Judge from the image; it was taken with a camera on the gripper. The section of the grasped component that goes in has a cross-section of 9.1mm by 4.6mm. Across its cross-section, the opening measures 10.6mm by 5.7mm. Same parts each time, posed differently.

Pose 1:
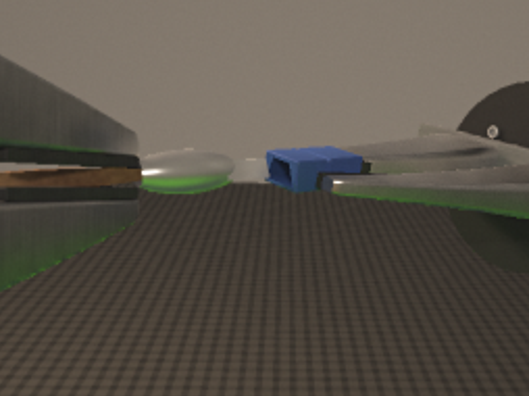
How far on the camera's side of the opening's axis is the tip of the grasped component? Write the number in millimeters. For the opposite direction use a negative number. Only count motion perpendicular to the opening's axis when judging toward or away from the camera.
-3
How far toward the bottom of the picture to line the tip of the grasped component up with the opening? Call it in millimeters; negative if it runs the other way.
1
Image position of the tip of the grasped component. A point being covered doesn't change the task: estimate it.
x=260, y=167
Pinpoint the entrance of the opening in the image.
x=280, y=171
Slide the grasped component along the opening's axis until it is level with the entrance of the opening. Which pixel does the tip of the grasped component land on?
x=271, y=166

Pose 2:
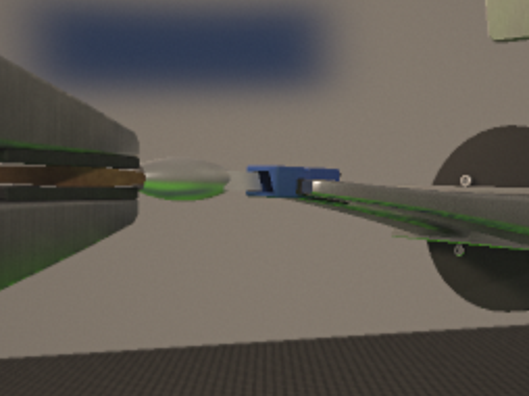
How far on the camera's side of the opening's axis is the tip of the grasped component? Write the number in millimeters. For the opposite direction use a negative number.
0
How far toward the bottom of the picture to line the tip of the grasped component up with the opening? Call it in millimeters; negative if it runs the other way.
0
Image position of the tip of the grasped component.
x=251, y=181
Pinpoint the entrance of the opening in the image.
x=260, y=181
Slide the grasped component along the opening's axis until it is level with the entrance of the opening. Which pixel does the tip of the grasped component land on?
x=260, y=181

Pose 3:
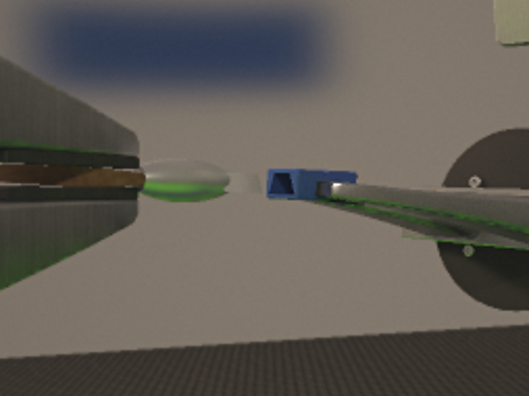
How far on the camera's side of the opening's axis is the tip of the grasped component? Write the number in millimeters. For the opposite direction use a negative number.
0
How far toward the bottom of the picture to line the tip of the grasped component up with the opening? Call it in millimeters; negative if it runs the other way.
0
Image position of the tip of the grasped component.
x=251, y=183
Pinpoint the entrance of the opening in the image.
x=281, y=184
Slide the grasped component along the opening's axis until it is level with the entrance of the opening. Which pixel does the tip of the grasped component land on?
x=281, y=184

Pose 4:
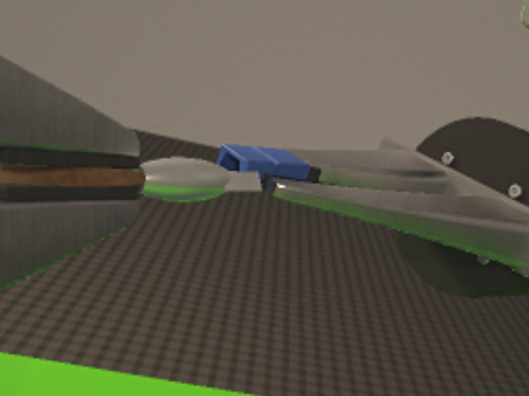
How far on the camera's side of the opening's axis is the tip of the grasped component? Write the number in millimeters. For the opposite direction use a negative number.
10
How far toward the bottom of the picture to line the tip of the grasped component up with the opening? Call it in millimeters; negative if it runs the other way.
-4
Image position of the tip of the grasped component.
x=251, y=181
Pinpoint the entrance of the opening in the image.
x=230, y=166
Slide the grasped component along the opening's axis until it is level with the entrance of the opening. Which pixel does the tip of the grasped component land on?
x=253, y=181

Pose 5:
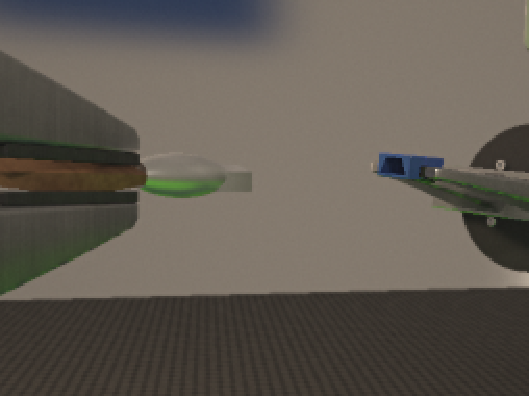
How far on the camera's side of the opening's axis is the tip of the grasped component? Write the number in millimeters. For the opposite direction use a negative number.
0
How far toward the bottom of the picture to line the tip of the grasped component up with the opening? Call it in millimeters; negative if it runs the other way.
-5
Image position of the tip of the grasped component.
x=243, y=176
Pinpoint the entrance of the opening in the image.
x=393, y=166
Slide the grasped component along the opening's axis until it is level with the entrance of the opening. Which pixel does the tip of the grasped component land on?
x=392, y=180

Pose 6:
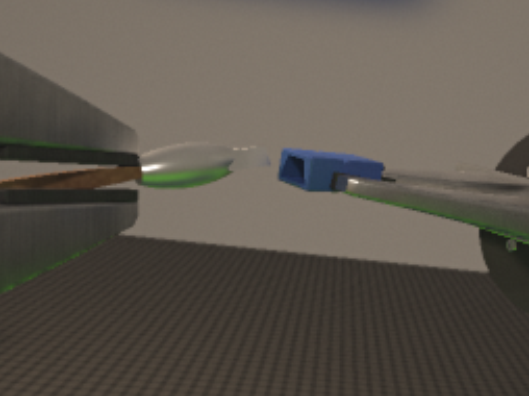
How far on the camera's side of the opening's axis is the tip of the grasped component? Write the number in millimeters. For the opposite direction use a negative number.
-11
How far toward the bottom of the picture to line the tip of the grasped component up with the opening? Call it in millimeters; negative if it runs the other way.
2
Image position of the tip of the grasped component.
x=260, y=156
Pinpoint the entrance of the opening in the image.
x=293, y=168
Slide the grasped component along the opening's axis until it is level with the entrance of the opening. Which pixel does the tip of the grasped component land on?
x=268, y=156

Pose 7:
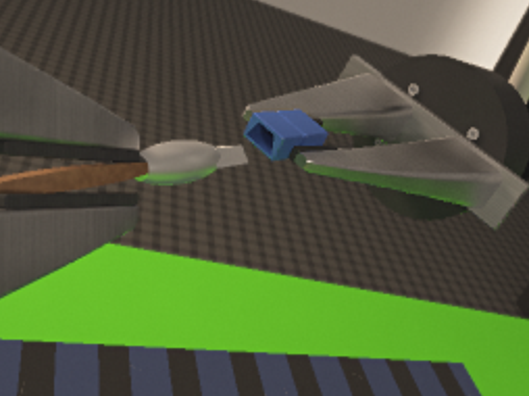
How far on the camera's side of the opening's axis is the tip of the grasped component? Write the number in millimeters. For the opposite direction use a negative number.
3
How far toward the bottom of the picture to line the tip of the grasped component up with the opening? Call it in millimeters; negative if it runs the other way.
-4
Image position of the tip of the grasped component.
x=235, y=154
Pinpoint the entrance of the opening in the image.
x=262, y=136
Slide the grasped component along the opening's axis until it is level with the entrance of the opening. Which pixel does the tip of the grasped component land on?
x=271, y=149

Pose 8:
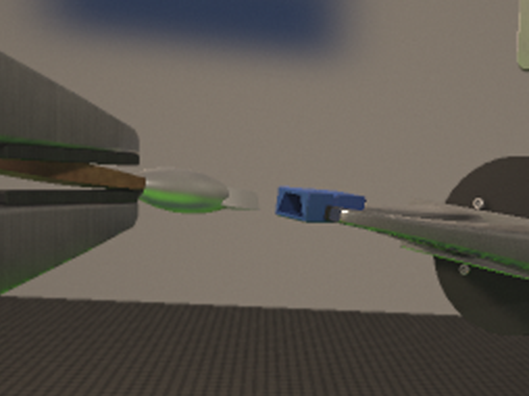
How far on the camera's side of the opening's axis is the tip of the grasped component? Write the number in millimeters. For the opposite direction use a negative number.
0
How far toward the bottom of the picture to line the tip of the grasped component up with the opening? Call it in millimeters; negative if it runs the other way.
0
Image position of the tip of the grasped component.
x=249, y=201
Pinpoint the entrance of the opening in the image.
x=291, y=203
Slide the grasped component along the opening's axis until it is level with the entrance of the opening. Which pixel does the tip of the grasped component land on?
x=290, y=203
